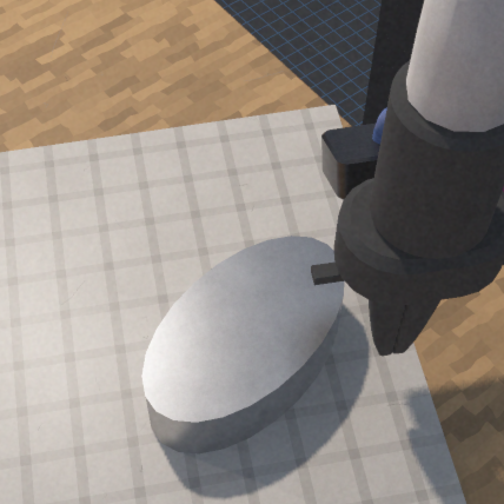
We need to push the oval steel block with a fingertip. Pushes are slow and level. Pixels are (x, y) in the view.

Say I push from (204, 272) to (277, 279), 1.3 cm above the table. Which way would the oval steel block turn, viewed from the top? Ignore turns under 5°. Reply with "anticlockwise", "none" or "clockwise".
clockwise
